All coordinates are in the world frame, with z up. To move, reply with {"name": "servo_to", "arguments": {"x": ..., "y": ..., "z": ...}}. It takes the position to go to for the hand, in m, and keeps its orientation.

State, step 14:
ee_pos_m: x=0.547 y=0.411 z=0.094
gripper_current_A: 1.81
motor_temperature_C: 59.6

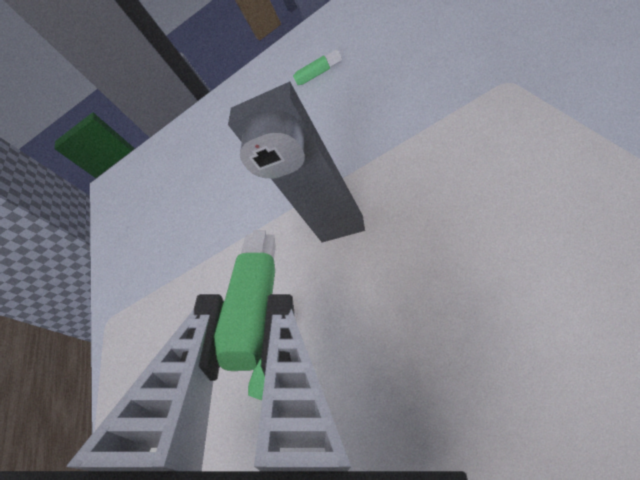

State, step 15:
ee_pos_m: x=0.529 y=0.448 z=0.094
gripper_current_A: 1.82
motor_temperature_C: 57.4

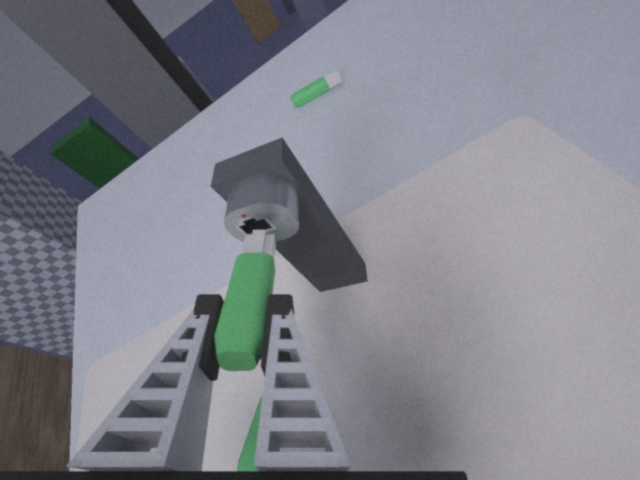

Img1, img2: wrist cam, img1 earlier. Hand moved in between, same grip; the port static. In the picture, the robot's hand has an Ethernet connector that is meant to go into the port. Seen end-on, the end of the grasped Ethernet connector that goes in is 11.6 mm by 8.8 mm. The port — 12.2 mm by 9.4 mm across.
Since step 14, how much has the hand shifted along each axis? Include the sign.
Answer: x=-0.018 y=0.037 z=0.000
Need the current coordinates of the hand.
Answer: x=0.529 y=0.448 z=0.094
